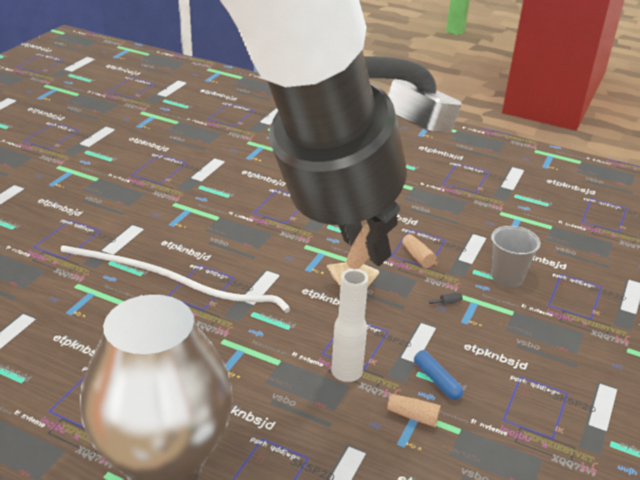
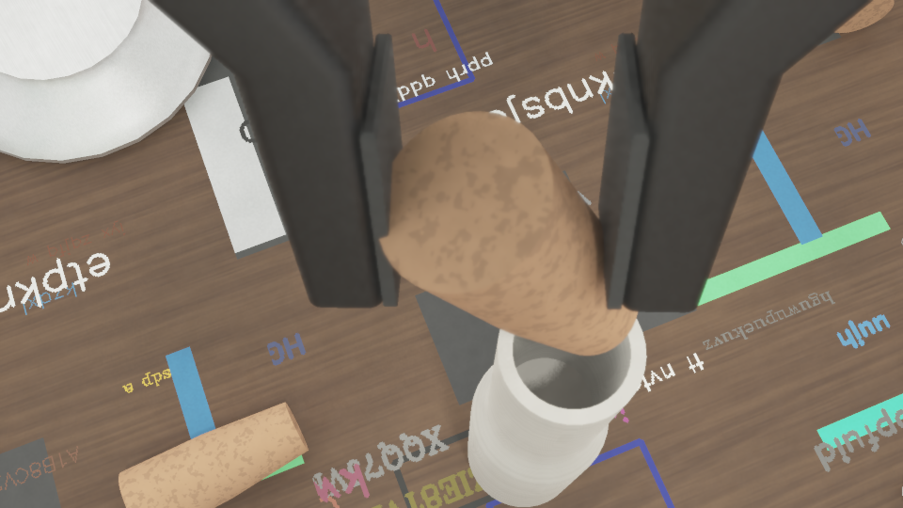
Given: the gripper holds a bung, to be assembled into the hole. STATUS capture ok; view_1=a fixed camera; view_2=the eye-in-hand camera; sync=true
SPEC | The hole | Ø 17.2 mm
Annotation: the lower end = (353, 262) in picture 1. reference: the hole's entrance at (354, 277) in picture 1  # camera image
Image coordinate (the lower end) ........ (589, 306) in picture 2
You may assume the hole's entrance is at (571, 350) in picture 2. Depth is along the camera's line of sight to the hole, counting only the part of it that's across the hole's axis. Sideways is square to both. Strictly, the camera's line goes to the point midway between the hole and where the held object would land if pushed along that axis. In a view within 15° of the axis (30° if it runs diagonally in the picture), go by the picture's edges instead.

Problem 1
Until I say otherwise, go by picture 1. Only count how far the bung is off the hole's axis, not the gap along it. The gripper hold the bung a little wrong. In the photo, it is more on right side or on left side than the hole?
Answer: Left side

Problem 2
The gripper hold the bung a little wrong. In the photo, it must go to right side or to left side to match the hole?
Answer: Right side

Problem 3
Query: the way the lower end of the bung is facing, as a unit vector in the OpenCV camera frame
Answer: [-0.33, 0.56, 0.76]

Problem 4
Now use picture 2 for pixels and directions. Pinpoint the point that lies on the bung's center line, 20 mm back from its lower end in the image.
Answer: (537, 263)

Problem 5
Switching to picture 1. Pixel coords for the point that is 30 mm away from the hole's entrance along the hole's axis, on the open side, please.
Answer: (357, 246)

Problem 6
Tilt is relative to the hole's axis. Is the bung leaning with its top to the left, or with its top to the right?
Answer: Top to the right

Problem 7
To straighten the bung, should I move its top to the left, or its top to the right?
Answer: Top to the left

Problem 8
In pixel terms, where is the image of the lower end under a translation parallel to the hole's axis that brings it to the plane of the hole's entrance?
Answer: (352, 277)

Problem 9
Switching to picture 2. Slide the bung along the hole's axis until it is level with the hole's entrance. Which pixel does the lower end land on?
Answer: (575, 336)

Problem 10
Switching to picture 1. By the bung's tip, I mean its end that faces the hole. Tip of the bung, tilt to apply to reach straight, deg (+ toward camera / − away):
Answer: 16°

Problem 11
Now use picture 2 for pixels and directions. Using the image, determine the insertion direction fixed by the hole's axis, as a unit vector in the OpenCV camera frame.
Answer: [0.00, 0.34, 0.94]

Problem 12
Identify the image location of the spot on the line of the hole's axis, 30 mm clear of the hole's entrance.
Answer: (602, 287)

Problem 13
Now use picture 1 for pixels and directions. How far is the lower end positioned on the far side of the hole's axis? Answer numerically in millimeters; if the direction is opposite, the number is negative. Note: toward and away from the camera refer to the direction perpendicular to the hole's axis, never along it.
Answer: -1

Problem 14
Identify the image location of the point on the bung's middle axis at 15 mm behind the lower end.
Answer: (360, 252)

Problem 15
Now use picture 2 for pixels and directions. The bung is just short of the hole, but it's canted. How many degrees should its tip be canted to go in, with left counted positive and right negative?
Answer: +21°
